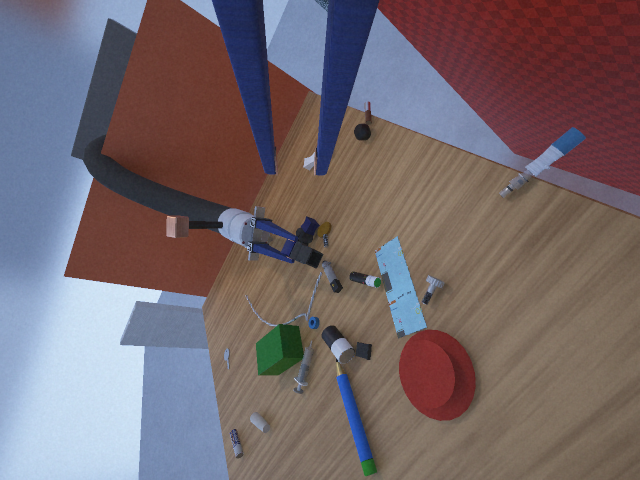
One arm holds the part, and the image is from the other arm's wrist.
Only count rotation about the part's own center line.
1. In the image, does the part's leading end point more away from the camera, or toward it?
toward
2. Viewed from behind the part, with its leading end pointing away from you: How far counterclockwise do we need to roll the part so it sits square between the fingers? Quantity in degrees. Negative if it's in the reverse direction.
-20
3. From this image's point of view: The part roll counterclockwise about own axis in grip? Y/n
no
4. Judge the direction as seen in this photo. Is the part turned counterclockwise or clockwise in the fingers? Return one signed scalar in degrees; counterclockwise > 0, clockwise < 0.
-20
